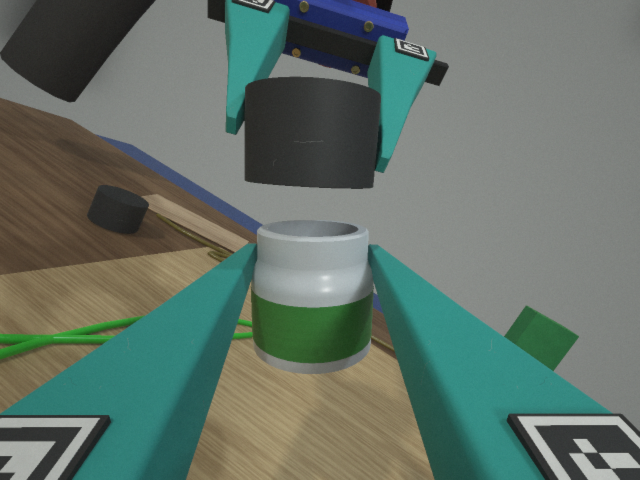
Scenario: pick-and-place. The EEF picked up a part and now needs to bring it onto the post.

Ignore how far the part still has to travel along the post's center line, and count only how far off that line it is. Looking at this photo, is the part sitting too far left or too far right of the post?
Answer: It's sitting too far left.
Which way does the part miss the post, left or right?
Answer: left
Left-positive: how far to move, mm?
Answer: -1.4 mm
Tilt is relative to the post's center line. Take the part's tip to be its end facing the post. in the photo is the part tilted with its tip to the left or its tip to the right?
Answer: left
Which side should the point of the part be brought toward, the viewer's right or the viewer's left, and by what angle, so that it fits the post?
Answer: The viewer's right, 2°
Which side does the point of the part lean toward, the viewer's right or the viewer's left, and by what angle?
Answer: The viewer's left, 2°
